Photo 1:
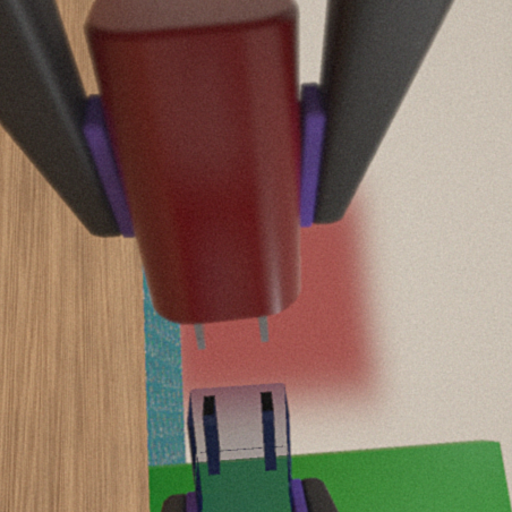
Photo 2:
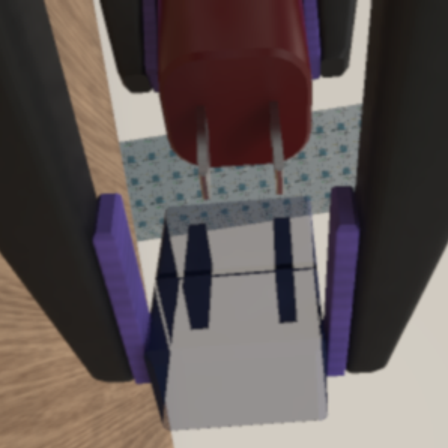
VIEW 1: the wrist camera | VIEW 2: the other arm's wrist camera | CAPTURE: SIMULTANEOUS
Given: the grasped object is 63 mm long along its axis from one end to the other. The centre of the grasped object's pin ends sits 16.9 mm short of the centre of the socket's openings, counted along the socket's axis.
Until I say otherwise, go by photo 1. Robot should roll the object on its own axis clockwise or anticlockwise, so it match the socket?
clockwise
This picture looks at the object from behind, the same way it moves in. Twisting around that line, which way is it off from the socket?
Counterclockwise.
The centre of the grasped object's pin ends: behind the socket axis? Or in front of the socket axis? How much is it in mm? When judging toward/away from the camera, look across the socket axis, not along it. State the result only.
In front, 0.3 mm
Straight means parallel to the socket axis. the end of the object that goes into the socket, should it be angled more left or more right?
left
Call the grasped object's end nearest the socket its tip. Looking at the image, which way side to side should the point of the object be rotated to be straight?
Left
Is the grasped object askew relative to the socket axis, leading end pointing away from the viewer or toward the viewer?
Away
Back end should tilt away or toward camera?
away
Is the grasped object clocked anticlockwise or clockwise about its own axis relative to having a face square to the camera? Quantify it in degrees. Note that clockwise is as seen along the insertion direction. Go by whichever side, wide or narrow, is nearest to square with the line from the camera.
Clockwise, 1°
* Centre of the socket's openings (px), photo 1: [237, 403]
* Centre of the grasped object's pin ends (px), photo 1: [232, 335]
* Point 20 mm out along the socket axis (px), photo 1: [231, 321]
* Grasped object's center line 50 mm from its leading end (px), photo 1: [203, 99]
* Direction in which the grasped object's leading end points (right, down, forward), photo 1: [0.05, 0.74, 0.67]
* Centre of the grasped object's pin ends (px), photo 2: [242, 185]
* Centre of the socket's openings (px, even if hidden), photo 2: [242, 242]
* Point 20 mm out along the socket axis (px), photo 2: [242, 178]
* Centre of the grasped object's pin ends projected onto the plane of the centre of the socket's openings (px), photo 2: [241, 240]
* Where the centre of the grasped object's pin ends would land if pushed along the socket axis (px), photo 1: [237, 404]
